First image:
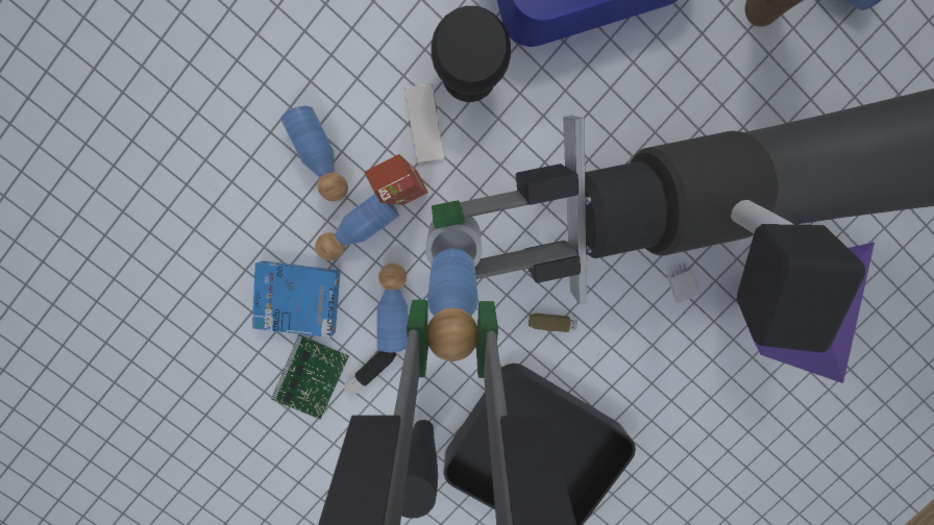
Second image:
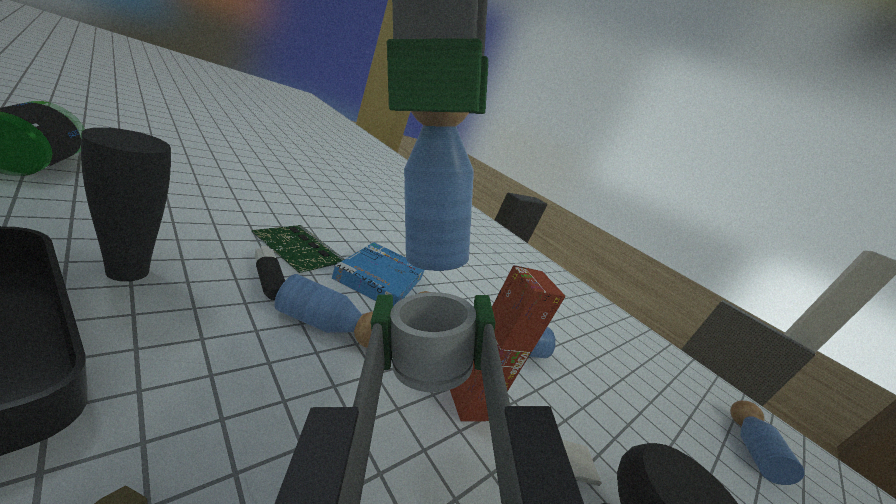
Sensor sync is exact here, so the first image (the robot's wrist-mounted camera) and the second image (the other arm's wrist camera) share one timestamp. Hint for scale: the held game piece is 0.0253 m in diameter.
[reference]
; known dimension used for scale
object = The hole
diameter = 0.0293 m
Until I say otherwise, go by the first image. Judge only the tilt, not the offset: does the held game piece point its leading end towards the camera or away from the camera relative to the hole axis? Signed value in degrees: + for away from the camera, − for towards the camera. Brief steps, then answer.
If it were straight, the held game piece would be seen about 29° from end-on
It's seen about 29° from end-on
Its rear end leans 29 - 29 = 0°
=> 0

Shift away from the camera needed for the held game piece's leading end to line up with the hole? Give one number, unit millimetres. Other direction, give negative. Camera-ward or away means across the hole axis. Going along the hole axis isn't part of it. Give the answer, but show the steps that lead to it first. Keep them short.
The first image: leading end at (453, 267), hole at (453, 250)
The second image: leading end at (437, 258), hole at (433, 312)
Let g be the gap along the axis, d the offset away from the first image's camera, and s the offset to the right in the first image
s ≈ -0.3 mm
In the first image it looks 9.9 mm out along the axis: 0.44 g + 0.9 d = 9.9
In the second image it looks 21.4 mm out along the axis: 0.86 g + 0.11 d - 0.51 s = 21.4
Solving: g = 24.9 mm, d = -1.2 mm
=> 1.2

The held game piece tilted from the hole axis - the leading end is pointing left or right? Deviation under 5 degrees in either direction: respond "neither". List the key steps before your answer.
Leading end at (453, 267)
50 mm back along its center line: (452, 320)
If it were straight, that would be at (451, 320)
The difference has a component of 1.0 px right
At about 2.19 px/mm, that's 1.0 / 2.19 = 0.5 mm
Its rear end leans asin(0.5 / 50) = 1° that way, so its leading end points left
=> neither
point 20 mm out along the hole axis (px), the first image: (453, 265)
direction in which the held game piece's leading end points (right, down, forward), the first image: [-0.03, -0.47, 0.88]
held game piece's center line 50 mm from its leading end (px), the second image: (439, 126)
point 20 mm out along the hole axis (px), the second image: (434, 269)
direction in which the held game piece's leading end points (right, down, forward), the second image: [-0.03, 0.93, 0.37]
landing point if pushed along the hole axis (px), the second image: (436, 312)
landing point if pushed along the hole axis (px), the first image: (453, 248)
